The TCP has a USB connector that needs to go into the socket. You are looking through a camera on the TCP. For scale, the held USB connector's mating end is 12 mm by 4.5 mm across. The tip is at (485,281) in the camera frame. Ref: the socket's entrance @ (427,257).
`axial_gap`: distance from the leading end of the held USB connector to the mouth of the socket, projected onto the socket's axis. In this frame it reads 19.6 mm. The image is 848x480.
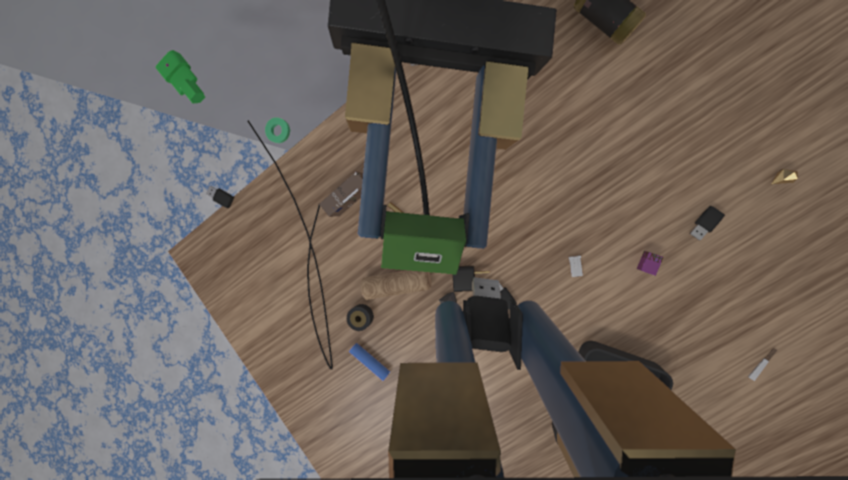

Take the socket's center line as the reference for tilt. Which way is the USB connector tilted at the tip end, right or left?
Right

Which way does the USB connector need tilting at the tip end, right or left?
Left

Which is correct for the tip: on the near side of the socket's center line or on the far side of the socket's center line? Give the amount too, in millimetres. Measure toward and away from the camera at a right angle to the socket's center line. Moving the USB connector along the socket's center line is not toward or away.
Near side, 1.8 mm

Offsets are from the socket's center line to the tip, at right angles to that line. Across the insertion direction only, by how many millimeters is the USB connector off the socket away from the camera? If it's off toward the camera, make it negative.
-1.8 mm

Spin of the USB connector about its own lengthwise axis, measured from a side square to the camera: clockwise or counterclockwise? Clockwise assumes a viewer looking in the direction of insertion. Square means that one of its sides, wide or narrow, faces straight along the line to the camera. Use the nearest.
Clockwise
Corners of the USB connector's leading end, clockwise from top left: (473,276), (499,280), (496,286), (471,283)
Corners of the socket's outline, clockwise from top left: (416,253), (440,255), (439,262), (415,259)
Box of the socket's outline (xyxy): [415, 253, 440, 262]
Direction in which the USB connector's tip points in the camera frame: [0.06, -0.69, 0.72]
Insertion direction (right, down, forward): [0.00, -0.70, 0.71]
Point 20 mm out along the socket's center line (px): (428,288)
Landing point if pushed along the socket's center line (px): (481,251)
